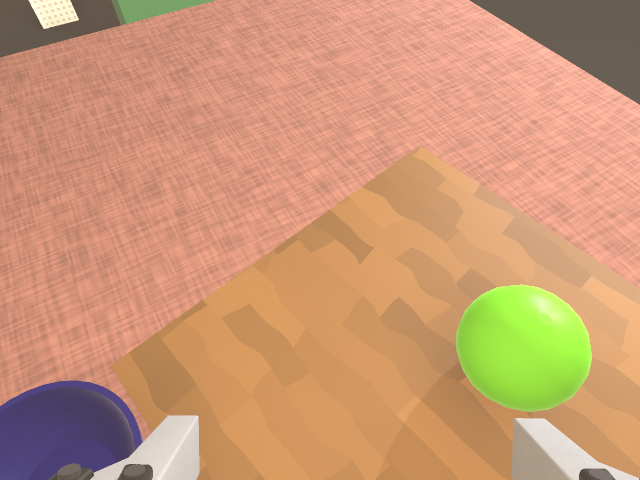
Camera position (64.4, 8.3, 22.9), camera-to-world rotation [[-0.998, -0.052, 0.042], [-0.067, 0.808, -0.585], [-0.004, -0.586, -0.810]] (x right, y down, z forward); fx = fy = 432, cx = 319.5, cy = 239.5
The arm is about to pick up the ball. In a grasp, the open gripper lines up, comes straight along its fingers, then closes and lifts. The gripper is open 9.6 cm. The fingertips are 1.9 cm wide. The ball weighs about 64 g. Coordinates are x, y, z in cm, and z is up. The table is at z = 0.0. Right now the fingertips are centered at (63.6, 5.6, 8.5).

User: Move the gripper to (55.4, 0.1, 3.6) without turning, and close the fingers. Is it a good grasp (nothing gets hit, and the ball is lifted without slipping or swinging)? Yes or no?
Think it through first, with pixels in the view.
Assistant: Open fingertips: (423, 349) and (630, 350)
Their height above the table: 3.6 cm
Way in: clear.
The fingers overlap it by 2.1 cm from their tips.
Width at the pads: 5.5 cm
Once gripped, the pads press on it about 15° from head-on.
Weight: about 64 g
Center of mass: (519, 346)
The pads can hold that.
Answer: Yes
